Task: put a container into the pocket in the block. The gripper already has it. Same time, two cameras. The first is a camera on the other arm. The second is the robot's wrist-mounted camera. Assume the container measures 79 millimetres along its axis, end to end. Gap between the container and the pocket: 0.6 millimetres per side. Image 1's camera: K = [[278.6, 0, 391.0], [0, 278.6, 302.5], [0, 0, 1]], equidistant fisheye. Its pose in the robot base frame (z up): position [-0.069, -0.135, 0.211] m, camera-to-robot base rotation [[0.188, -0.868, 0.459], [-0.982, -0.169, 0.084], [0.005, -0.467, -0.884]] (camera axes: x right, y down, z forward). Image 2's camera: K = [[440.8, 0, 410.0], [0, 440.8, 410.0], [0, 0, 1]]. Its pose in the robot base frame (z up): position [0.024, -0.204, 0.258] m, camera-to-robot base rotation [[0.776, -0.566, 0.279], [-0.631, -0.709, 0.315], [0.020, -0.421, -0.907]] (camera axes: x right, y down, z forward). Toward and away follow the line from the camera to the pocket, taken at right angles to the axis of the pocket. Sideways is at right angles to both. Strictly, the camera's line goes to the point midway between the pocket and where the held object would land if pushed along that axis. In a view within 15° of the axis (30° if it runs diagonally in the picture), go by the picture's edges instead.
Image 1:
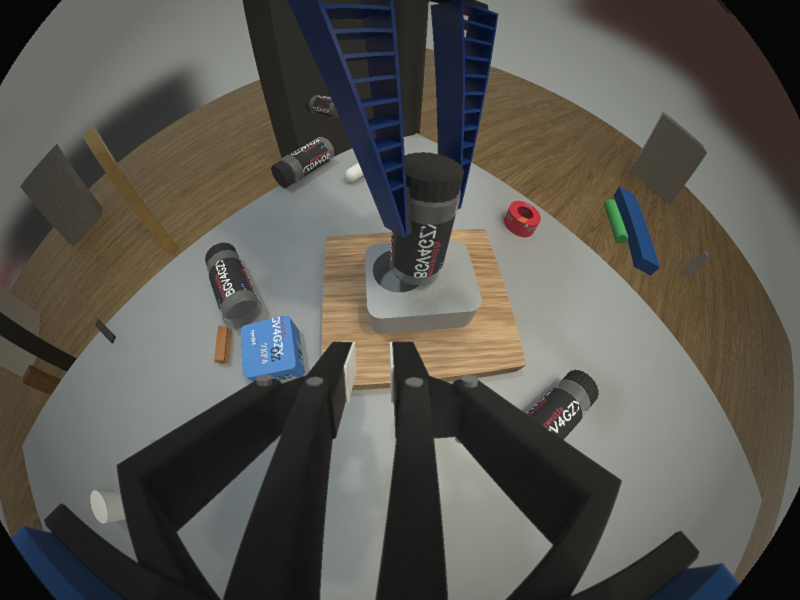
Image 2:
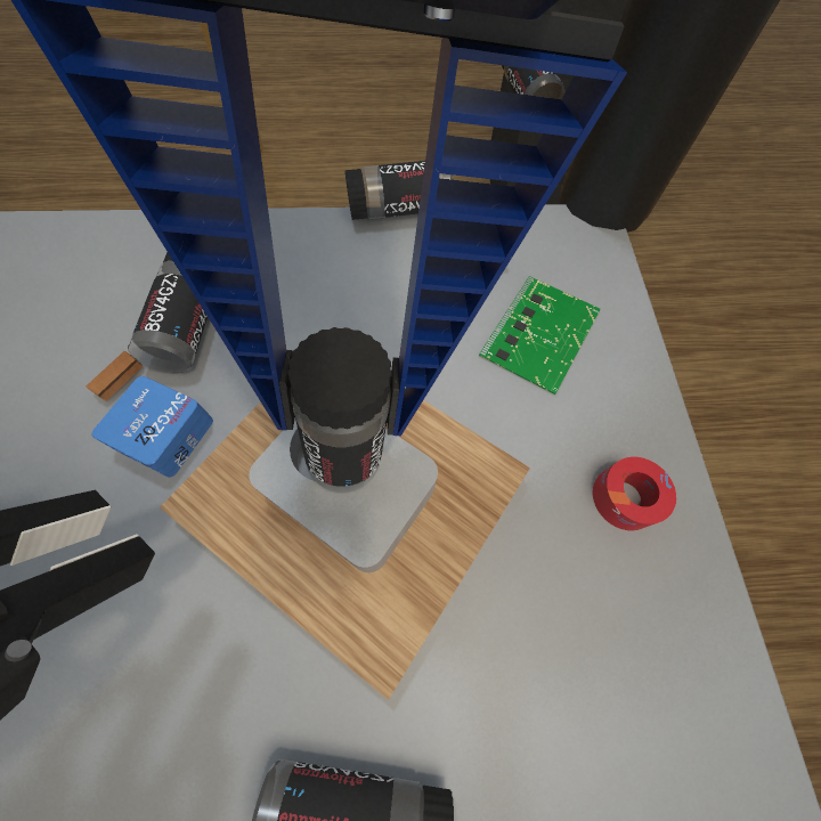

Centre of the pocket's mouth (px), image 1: [399, 269]
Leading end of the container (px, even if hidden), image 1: [415, 266]
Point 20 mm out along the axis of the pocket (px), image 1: [399, 252]
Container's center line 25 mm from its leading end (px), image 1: [419, 240]
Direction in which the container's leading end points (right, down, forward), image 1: [-0.04, 0.57, 0.82]
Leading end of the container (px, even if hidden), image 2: [343, 457]
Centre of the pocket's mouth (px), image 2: [327, 446]
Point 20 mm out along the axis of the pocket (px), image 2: [320, 431]
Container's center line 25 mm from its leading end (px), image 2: [342, 435]
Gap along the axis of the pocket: 3.6 mm
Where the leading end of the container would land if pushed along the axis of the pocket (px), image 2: [344, 459]
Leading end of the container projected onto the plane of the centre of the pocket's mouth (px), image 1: [415, 269]
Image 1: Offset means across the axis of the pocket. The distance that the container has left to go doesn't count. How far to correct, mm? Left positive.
11.6 mm
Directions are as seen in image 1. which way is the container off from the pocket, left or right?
right
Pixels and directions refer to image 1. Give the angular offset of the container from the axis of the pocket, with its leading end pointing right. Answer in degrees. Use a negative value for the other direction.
-1
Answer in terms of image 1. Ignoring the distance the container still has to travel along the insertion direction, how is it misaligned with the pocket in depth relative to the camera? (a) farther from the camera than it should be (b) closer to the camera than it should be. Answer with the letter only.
a
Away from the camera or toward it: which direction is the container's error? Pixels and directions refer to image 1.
Away from the camera.
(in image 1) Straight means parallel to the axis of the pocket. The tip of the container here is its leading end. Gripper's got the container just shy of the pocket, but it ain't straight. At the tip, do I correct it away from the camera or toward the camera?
Away
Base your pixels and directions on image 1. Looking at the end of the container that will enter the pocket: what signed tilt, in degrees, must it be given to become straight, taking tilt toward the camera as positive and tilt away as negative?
-7°
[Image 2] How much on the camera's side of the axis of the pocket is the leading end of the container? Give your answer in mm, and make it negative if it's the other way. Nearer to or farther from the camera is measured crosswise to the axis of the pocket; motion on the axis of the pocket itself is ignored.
10.4
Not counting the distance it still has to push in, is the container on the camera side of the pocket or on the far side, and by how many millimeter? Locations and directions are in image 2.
On the camera side, 10.4 mm.
